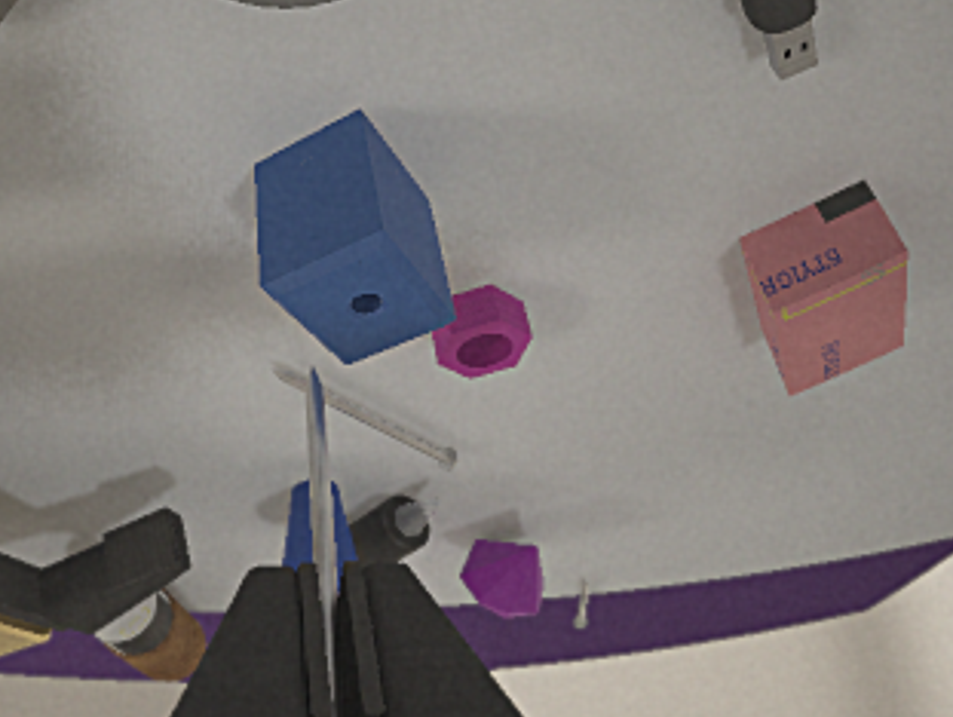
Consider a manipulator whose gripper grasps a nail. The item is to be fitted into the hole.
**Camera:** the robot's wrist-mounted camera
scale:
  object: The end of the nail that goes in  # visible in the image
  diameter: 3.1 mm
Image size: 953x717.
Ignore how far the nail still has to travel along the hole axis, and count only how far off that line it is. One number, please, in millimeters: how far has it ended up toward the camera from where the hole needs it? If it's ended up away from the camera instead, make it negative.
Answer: -6 mm
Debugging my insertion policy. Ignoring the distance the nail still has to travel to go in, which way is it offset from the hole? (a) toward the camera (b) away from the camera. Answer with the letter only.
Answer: b
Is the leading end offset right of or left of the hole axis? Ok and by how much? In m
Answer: Left, 0.010 m
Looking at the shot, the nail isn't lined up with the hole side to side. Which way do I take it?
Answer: Right
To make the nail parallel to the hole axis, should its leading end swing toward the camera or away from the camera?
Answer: Toward
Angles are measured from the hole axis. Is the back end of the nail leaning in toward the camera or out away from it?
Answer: toward
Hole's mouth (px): (367, 306)
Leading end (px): (312, 367)
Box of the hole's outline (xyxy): [351, 296, 382, 316]
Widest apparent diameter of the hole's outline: 32 px
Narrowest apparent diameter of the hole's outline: 20 px
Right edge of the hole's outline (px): (383, 304)
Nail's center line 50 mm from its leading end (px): (329, 666)
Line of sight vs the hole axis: 52°
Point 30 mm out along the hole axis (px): (388, 475)
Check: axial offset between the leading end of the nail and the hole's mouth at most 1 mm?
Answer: No
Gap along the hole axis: 0.007 m
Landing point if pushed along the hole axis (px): (310, 334)
